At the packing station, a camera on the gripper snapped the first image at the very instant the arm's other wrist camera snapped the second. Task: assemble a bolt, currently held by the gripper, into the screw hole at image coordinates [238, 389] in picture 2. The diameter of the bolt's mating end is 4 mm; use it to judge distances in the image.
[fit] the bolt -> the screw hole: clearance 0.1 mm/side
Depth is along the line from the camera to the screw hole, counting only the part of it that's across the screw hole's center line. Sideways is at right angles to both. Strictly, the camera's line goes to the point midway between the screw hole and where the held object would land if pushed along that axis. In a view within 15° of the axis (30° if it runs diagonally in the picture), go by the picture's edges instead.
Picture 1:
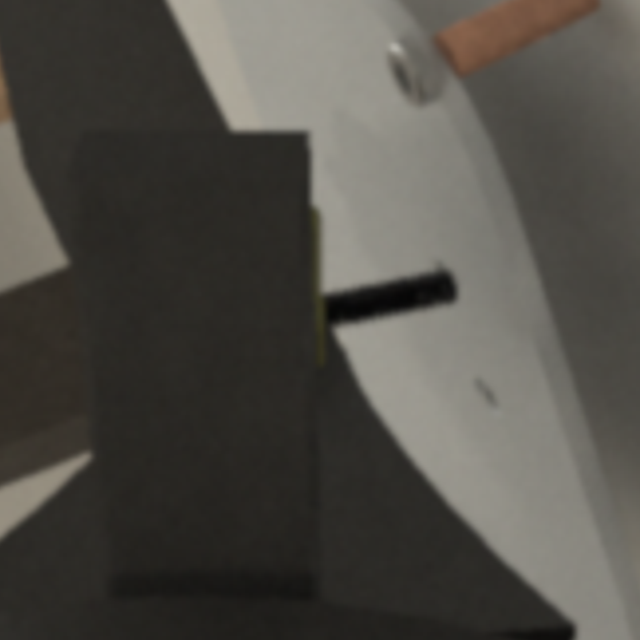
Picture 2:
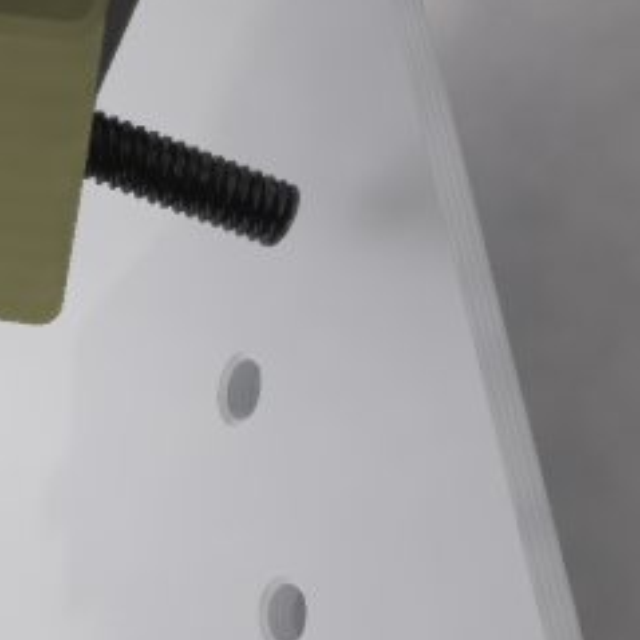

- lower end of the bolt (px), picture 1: (451, 285)
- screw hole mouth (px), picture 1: (445, 278)
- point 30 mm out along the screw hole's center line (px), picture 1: (194, 397)
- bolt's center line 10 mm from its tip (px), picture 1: (357, 305)
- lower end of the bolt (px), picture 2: (283, 216)
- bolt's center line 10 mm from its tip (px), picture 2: (141, 163)
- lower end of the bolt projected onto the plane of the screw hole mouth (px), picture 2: (325, 222)
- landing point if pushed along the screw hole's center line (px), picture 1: (478, 271)

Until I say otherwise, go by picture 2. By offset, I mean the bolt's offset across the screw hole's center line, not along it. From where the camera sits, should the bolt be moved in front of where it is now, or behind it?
behind

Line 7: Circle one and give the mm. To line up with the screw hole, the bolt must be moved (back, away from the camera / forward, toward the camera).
Back, away from the camera, 6.0 mm

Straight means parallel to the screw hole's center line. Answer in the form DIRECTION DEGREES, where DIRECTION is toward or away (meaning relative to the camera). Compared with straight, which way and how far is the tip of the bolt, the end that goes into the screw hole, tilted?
toward 11

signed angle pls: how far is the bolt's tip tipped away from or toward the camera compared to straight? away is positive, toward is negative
-11°

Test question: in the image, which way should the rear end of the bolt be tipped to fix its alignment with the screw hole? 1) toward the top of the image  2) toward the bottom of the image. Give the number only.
2

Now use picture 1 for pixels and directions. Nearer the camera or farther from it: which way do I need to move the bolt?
Farther from it.
